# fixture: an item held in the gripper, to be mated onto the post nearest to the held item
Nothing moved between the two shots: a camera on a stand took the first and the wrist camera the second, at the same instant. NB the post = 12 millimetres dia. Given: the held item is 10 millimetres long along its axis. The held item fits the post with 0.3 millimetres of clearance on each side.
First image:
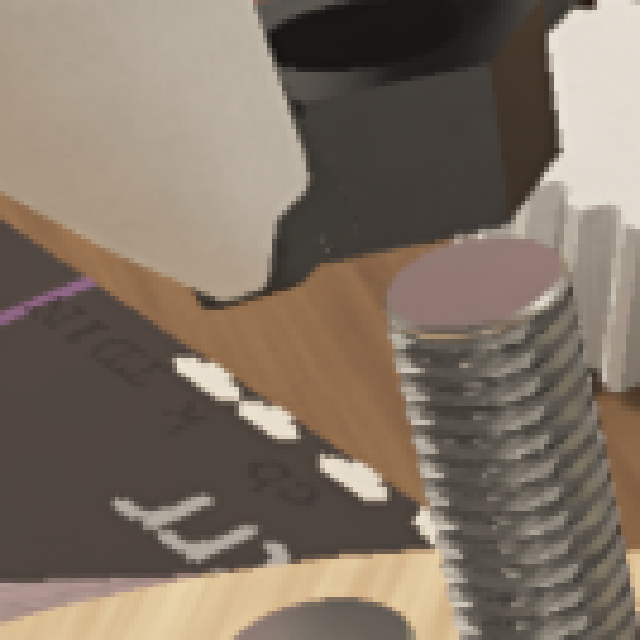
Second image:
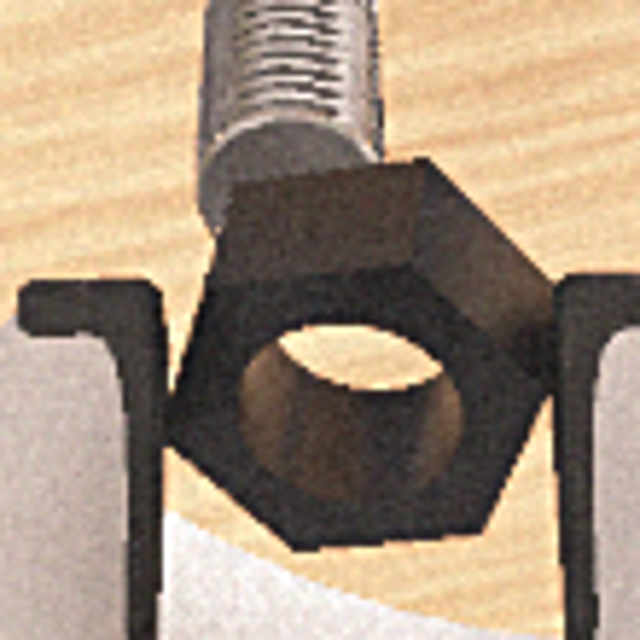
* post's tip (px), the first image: (474, 281)
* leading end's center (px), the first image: (384, 194)
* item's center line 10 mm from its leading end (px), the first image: (362, 36)
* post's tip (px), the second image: (290, 196)
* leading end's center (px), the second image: (369, 304)
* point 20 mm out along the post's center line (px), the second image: (288, 405)
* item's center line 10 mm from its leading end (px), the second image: (349, 414)
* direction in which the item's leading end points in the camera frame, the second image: [0.12, -0.65, 0.75]
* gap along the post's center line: 9 mm
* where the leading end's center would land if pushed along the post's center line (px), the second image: (366, 221)
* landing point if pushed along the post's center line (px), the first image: (411, 316)
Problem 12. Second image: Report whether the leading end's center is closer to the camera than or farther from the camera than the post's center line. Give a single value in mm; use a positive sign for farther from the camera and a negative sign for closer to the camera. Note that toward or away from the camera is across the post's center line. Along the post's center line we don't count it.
+2
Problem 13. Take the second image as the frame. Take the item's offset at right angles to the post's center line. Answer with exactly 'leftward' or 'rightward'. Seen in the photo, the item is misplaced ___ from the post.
rightward
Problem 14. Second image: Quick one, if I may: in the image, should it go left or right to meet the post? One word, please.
left
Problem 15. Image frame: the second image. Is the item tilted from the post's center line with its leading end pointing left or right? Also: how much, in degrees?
right, 8 degrees
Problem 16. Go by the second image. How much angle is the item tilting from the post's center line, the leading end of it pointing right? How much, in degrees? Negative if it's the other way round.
+8
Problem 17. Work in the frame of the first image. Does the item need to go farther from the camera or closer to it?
Farther from the camera, by 3 mm.
